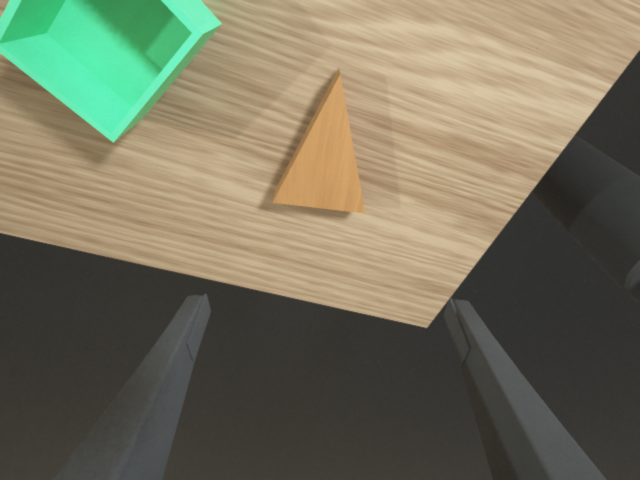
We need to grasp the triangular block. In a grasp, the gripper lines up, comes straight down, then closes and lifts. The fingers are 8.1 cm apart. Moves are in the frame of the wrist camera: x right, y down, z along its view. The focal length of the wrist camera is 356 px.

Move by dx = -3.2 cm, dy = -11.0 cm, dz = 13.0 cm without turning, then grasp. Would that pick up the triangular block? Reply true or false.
false
